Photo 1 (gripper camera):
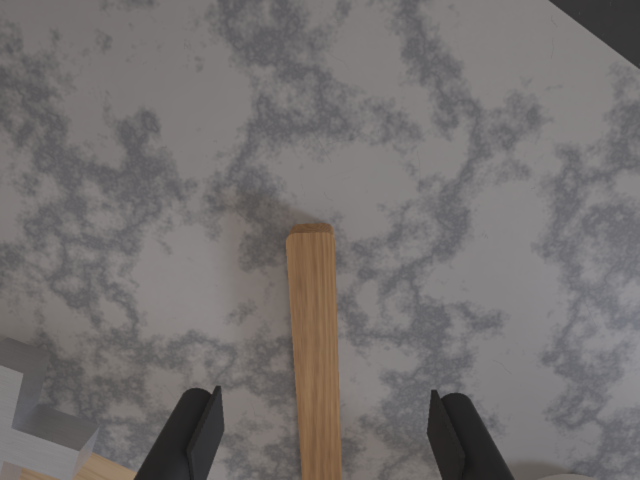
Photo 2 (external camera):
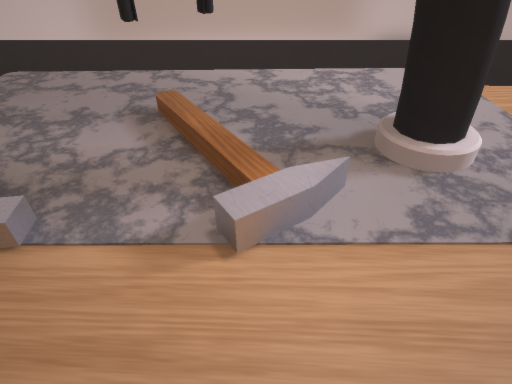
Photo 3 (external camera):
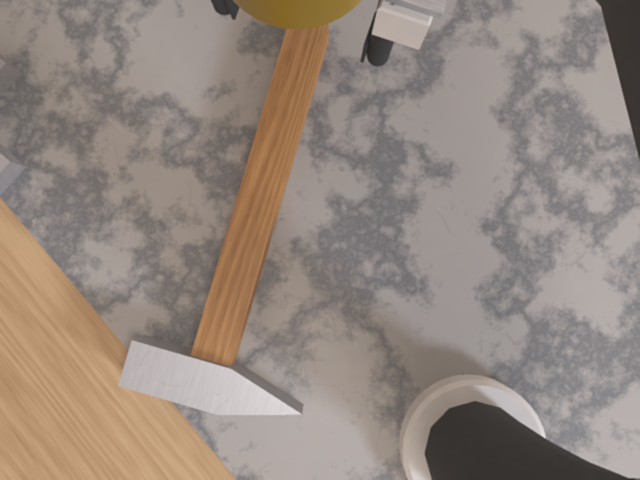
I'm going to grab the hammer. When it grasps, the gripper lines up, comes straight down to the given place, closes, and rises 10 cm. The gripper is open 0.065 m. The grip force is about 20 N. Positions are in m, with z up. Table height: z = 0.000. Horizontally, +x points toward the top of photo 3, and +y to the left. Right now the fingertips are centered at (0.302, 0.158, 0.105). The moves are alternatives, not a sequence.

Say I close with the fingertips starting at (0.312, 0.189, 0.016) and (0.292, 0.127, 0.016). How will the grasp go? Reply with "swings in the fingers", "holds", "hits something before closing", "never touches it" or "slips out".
swings in the fingers

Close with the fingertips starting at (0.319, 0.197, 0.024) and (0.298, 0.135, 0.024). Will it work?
No.
